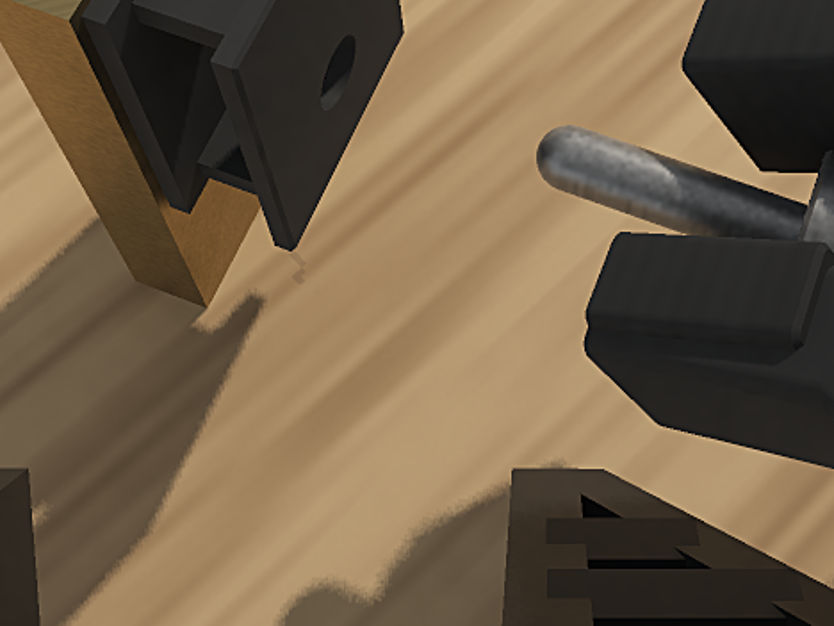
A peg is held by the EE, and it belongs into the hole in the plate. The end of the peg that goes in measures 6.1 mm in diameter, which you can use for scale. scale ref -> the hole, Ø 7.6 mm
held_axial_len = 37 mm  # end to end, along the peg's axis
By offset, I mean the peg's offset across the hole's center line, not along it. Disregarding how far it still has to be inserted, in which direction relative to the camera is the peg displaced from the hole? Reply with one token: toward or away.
toward
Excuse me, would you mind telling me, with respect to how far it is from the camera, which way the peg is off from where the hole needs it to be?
Too near the camera
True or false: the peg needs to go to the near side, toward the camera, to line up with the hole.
False
